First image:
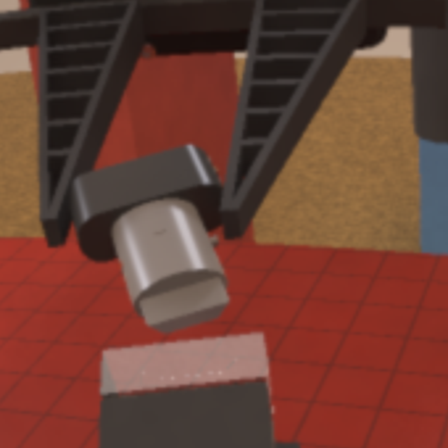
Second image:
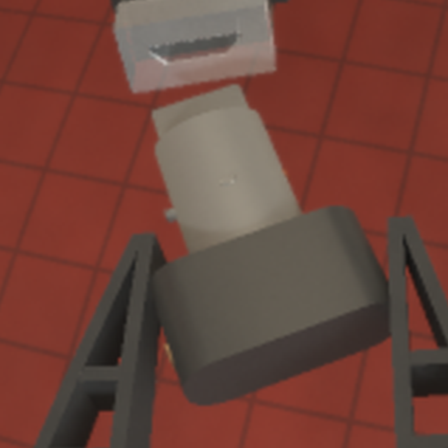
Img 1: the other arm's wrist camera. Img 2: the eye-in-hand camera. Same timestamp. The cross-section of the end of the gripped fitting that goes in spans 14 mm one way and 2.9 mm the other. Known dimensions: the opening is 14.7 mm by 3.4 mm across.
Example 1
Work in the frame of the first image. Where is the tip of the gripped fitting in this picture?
(190, 319)
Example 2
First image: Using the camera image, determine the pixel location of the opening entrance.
(188, 367)
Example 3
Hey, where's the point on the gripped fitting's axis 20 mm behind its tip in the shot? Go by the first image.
(165, 252)
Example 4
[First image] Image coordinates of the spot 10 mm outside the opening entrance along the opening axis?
(188, 317)
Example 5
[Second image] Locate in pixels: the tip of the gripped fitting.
(196, 103)
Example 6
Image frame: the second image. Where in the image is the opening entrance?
(195, 50)
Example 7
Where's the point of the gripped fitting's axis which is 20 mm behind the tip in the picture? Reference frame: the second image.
(232, 200)
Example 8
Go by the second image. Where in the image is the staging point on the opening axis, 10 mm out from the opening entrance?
(194, 87)
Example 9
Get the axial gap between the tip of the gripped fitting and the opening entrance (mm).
11.2 mm
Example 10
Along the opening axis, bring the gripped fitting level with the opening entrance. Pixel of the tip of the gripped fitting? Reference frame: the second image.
(197, 60)
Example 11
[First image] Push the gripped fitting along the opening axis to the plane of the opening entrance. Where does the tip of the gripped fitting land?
(191, 375)
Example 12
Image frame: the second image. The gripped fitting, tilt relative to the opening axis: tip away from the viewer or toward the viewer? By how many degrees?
toward, 6 degrees
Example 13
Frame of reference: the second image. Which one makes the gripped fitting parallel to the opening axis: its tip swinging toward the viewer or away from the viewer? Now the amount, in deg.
away, 6 degrees
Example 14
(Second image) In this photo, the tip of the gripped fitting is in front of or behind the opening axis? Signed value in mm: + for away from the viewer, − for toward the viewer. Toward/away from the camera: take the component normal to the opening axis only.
2.0
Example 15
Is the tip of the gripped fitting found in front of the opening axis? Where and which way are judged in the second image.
no
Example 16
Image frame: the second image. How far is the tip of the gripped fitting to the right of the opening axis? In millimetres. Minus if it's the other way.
0.4
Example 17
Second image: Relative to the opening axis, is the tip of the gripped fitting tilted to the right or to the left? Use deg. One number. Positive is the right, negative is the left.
-16
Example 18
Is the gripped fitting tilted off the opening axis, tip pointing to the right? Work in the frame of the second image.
no
